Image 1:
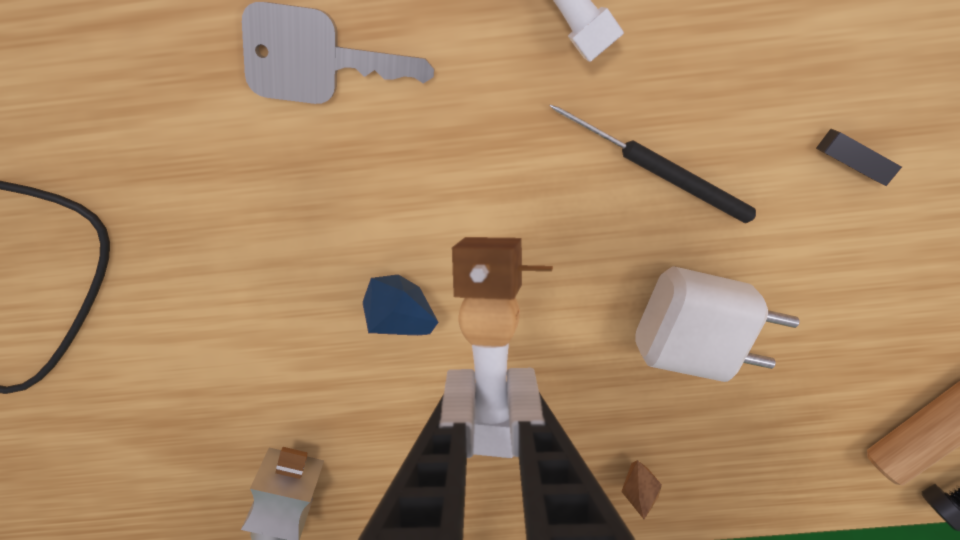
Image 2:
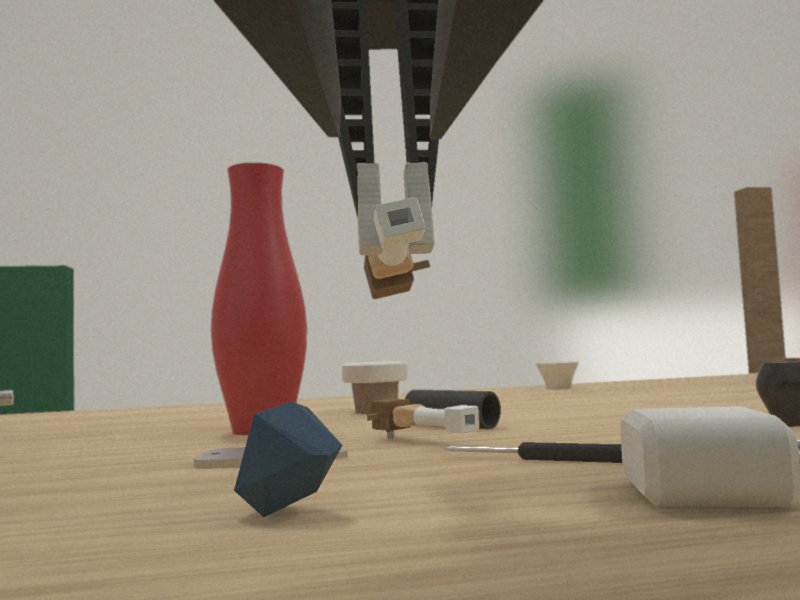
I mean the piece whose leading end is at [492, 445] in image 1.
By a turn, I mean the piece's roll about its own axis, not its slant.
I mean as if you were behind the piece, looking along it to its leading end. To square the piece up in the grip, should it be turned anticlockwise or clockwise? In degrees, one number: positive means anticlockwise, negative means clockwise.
12
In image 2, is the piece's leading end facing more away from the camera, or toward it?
Toward
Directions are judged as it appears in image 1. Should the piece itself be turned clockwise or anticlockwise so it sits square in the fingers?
Anticlockwise
